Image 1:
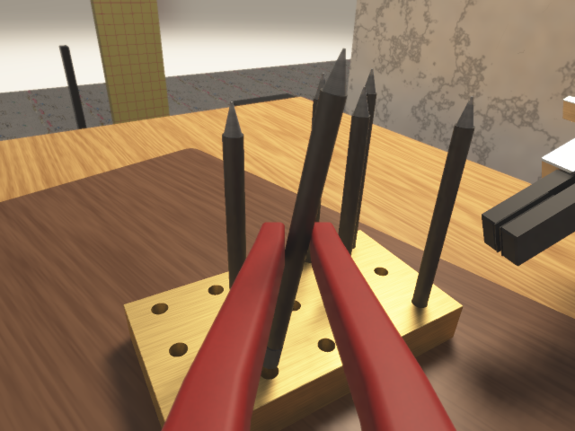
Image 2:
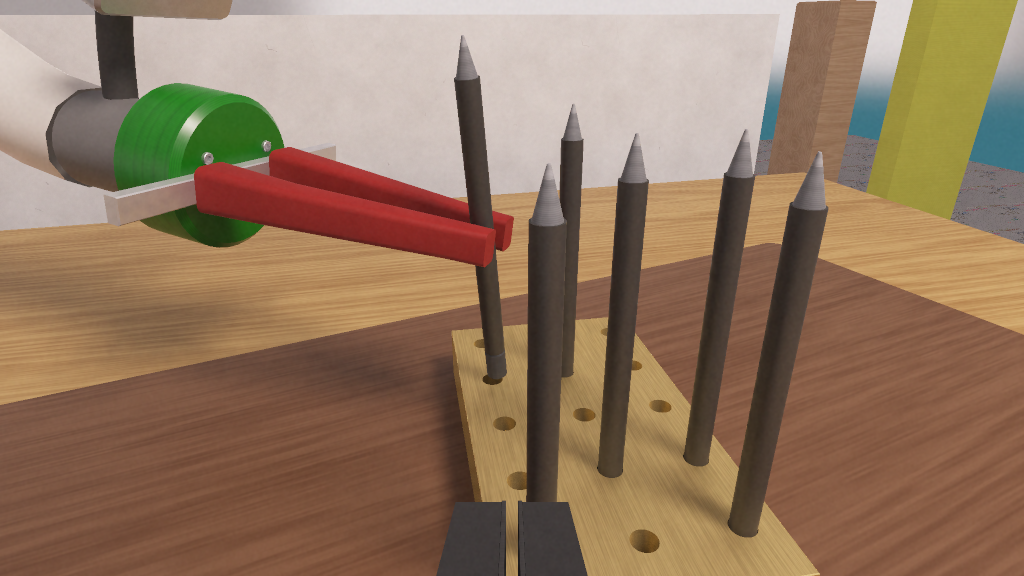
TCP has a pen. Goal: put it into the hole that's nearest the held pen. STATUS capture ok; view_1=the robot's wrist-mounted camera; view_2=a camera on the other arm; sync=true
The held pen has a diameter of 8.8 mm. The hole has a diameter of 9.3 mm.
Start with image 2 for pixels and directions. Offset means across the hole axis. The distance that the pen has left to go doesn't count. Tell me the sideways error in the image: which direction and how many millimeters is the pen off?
Right, 2.2 mm

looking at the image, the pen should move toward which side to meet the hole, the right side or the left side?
the left side

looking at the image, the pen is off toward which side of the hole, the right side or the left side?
the right side

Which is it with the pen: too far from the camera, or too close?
Too close to the camera, 0.9 mm.

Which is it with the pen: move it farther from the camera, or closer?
Move it farther from the camera, 0.9 mm.

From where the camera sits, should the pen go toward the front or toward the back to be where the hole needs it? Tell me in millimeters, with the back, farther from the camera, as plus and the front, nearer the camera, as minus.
+0.9 mm

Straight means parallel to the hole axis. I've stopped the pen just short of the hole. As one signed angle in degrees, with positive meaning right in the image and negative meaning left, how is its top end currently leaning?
-4°

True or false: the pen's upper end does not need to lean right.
false

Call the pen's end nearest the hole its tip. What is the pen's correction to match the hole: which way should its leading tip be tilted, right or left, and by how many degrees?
Left, 4 degrees

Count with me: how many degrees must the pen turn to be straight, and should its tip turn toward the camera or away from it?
8 degrees, toward the camera.
